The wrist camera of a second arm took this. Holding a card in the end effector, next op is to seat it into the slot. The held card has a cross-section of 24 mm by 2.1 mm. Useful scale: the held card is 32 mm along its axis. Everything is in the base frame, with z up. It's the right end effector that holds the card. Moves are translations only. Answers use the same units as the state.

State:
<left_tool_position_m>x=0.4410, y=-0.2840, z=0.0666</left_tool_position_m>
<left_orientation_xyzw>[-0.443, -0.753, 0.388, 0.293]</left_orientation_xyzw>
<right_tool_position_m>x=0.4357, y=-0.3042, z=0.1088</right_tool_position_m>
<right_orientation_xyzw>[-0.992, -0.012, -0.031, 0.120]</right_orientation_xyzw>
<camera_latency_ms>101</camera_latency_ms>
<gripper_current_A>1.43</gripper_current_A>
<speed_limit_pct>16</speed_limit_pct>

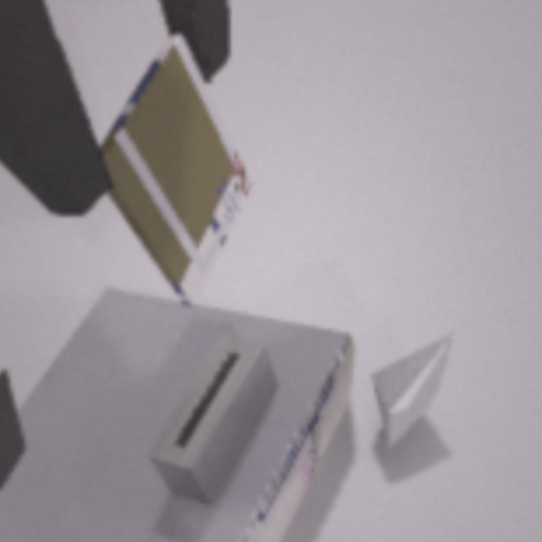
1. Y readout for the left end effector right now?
-0.2840
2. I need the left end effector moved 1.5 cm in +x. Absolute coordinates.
x=0.4560, y=-0.2840, z=0.0666
